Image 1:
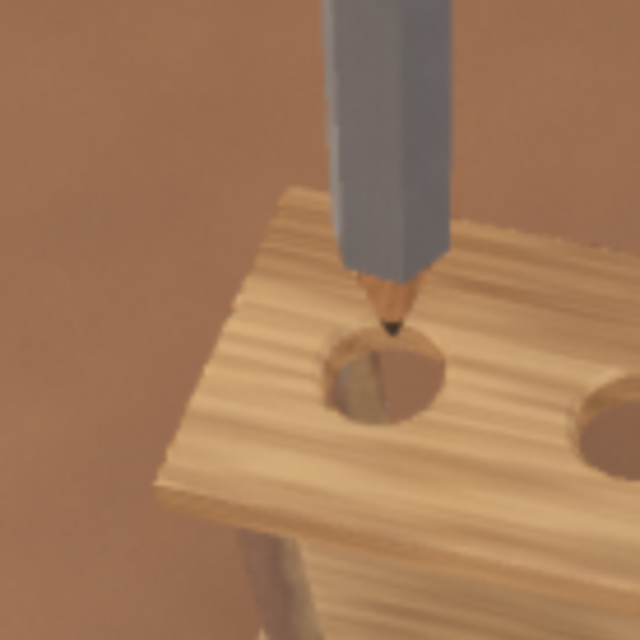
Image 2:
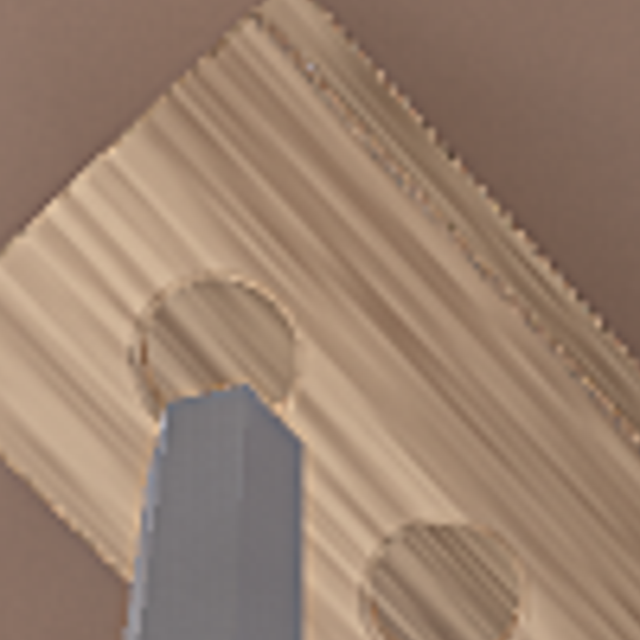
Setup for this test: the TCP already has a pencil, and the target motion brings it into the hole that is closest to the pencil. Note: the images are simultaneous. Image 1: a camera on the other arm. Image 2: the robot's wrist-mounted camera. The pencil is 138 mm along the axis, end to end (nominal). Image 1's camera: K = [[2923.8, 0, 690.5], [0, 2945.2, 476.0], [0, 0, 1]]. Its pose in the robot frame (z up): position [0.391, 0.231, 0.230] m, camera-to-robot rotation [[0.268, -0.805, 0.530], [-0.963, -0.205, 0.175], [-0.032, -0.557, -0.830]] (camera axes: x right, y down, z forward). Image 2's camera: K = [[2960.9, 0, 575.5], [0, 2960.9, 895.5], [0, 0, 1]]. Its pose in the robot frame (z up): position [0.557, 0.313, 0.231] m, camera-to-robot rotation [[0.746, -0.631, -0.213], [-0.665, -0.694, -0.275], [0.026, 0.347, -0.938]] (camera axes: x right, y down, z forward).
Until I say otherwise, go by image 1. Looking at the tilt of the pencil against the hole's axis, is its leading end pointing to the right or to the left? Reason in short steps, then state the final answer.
Leading end at x=392, y=331
30 mm back along its center line: x=388, y=103
If it were straight, that would be at x=344, y=82
The difference has a component of 39.2 px to the right
At about 13.81 px/mm, that's 39.2 / 13.81 = 2.8 mm
Its rear end leans asin(2.8 / 30) = 5° that way, so its leading end points to the left
Final answer: left
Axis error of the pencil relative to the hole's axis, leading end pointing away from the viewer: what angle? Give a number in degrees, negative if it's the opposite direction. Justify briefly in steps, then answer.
Leading end at x=392, y=331
30 mm back along its center line: x=388, y=103
If it were straight, that would be at x=344, y=82
The difference has a component of 26.1 px toward the viewer
At about 10.41 px/mm, that's 26.1 / 10.41 = 2.5 mm
Its rear end leans asin(2.5 / 30) = 5° that way, so its leading end points away from the viewer
Final answer: 5
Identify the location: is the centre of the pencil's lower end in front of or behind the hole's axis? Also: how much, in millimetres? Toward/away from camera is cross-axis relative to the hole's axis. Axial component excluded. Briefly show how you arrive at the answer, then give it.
Leading end at x=392, y=331, hole at x=382, y=368
Gap along the axis ≈ 5.5 mm
Pushed straight in, it lands at x=400, y=371
Its miss has a component of 5.8 px toward the viewer
Scale that way ≈ 9.75 px/mm
Offset = 5.8 / 9.75 = 0.6 mm
Final answer: 0.6 mm in front
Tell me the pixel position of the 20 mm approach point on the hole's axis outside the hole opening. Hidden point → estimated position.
x=351, y=215
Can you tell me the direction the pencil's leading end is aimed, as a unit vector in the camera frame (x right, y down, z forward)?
[-0.08, 0.50, 0.86]
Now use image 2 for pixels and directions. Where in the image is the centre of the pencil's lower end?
x=229, y=391
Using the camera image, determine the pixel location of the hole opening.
x=219, y=359
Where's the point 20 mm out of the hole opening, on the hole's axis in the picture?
x=189, y=419
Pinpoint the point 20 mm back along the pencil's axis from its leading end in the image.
x=222, y=492
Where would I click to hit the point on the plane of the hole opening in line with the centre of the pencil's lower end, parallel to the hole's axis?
x=236, y=375
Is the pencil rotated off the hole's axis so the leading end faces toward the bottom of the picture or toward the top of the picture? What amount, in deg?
6 degrees up
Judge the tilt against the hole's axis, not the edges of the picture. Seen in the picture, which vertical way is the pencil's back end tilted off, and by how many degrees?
Down, 6°
